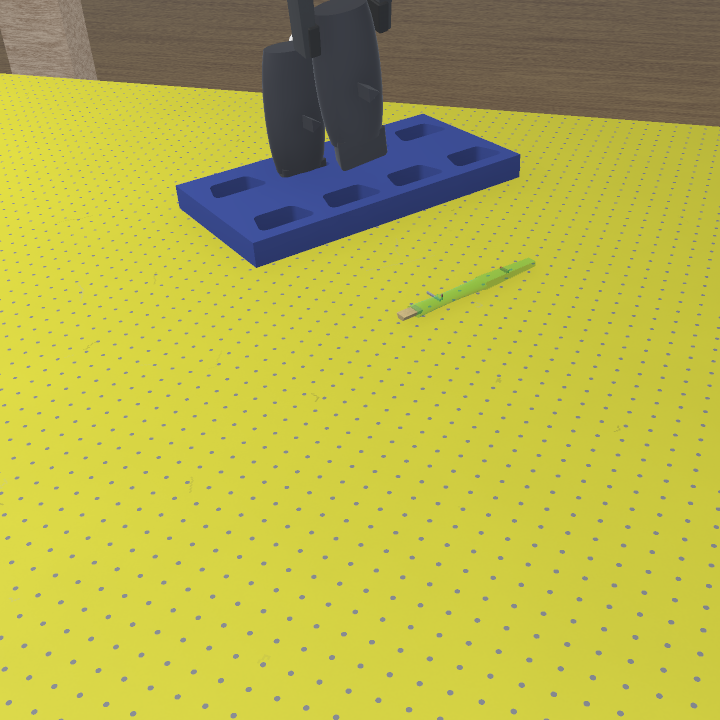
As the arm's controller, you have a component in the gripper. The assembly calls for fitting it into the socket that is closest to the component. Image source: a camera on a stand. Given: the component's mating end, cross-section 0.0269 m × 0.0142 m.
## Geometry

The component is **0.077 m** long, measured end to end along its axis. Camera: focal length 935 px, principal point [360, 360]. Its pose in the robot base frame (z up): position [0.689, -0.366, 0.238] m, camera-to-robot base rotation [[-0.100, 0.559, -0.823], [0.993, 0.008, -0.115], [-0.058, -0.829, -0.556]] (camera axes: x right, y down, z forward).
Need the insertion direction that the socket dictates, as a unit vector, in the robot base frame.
[0.00, 0.00, -1.00]

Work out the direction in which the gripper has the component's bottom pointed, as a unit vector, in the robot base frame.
[-0.12, 0.05, -0.99]

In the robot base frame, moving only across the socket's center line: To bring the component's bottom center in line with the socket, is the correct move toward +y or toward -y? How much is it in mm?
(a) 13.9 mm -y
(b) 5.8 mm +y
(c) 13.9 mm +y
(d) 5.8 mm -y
d

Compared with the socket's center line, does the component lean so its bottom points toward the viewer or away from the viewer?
Away

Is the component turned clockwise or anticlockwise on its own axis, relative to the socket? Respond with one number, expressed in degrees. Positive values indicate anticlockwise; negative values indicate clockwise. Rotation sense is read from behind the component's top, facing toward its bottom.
-3

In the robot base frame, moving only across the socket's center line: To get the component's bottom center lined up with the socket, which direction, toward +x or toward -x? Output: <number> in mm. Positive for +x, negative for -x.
+5.2

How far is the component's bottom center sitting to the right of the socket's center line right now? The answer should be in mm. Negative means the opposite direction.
+6.4

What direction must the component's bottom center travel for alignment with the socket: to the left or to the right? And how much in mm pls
Left, 6.4 mm

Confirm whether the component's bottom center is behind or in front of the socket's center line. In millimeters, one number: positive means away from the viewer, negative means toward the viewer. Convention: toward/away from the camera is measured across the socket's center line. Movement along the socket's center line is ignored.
+4.4

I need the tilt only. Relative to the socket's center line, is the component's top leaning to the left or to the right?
Left

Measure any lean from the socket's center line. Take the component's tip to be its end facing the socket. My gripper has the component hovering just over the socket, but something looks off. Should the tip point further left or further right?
Further left.

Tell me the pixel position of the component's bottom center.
[359, 158]

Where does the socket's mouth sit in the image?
[348, 194]

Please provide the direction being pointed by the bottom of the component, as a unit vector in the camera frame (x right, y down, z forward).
[0.12, 0.76, 0.64]

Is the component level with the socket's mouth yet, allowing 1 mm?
No

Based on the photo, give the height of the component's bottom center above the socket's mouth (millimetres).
17.6 mm

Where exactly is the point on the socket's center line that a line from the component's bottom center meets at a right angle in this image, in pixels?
[346, 162]

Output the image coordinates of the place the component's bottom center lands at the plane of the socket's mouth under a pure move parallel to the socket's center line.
[361, 190]

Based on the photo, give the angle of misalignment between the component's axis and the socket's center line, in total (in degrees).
7°
